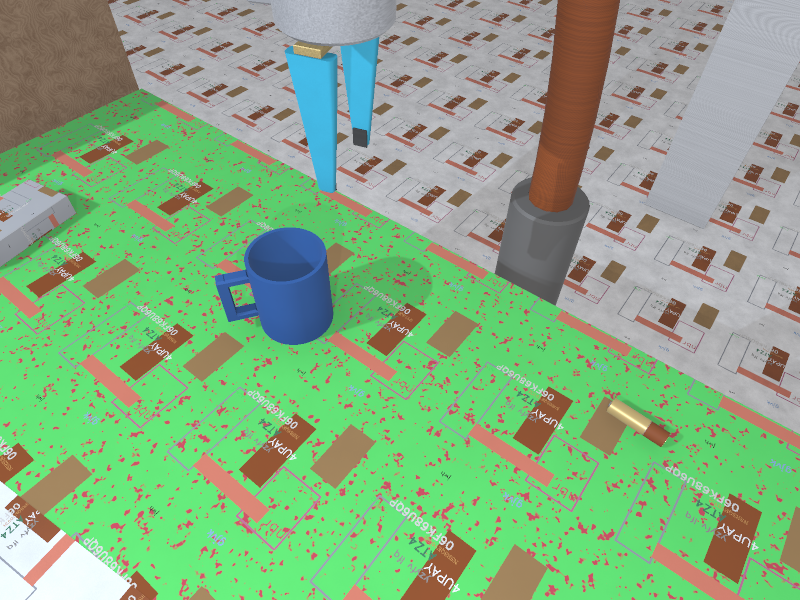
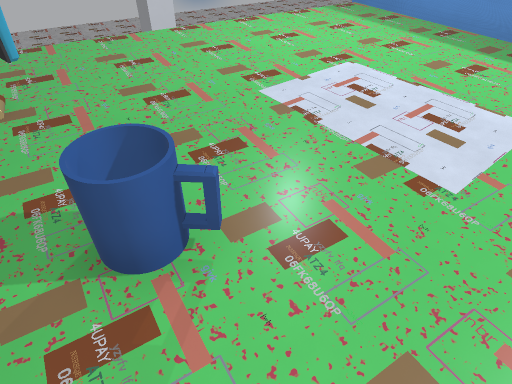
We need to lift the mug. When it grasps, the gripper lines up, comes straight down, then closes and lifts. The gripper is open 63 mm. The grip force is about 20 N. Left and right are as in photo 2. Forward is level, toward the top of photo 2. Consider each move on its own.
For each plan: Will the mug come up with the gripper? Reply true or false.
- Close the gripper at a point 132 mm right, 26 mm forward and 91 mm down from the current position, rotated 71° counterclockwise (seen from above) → false
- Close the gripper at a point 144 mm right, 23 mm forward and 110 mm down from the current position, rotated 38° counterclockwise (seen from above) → false
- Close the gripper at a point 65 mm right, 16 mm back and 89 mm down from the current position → false
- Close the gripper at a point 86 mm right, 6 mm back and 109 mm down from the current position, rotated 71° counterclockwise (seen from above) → true
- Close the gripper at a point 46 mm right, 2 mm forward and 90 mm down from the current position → true
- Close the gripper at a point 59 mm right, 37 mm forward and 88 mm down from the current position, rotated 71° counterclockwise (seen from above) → true
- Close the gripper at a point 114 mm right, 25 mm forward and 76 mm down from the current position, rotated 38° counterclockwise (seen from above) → true
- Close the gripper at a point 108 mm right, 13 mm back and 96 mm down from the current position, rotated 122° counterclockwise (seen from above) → false
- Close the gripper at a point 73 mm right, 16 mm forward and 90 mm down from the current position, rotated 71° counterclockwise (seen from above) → true
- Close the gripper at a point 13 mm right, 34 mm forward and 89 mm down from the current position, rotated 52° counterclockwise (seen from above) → false
